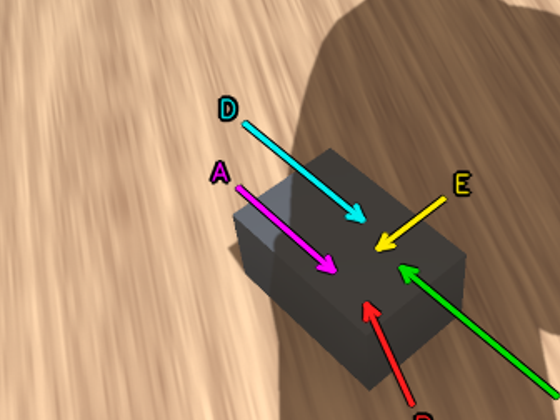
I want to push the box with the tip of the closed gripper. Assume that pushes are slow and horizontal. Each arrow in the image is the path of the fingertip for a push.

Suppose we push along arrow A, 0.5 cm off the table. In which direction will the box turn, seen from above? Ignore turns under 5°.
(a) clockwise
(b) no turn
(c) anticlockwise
b
